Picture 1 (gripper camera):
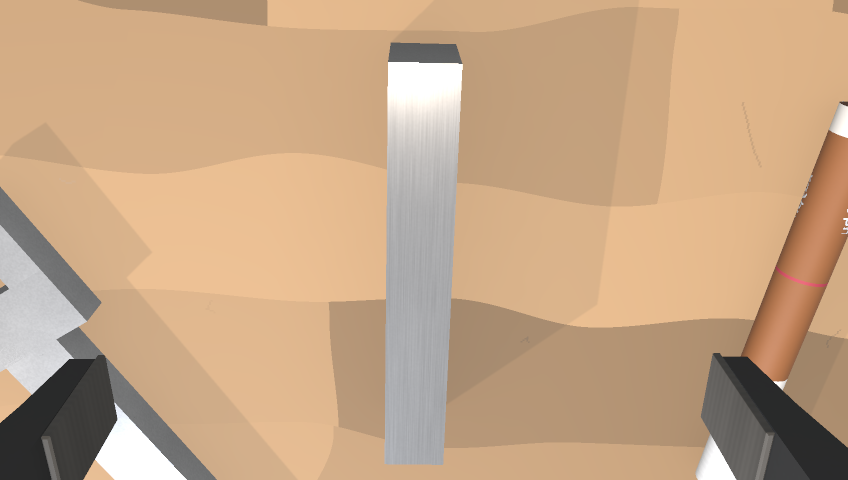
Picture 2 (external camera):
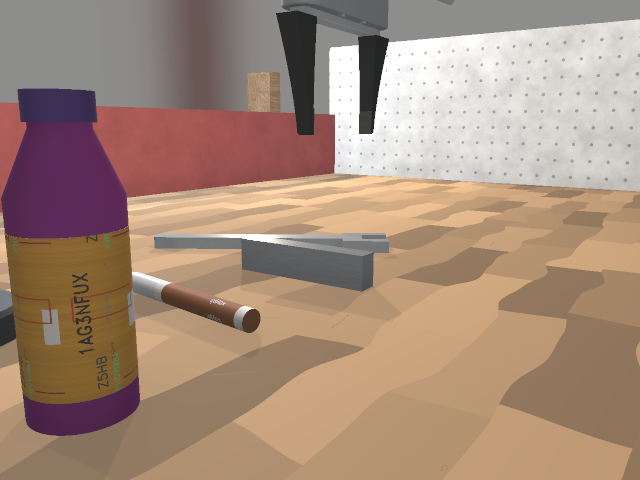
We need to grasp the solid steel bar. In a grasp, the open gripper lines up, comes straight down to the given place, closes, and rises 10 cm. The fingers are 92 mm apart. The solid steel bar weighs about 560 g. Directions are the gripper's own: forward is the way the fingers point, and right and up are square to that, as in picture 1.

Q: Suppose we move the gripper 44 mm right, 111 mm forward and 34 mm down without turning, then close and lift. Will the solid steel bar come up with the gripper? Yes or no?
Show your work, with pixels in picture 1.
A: Open fingertips: (403, 268) and (699, 268)
Their height above the table: 14 mm
Way in: a finger hits the solid steel bar at (399, 308).
Answer: No

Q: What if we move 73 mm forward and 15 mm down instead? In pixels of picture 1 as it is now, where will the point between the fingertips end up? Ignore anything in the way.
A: (411, 267)

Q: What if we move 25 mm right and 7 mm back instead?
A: (579, 412)

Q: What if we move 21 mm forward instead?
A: (411, 318)

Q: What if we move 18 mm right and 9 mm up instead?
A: (528, 335)

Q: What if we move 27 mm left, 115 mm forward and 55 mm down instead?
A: (326, 320)

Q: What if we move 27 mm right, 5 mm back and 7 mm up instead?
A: (594, 362)

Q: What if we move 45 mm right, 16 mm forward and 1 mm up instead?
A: (670, 324)
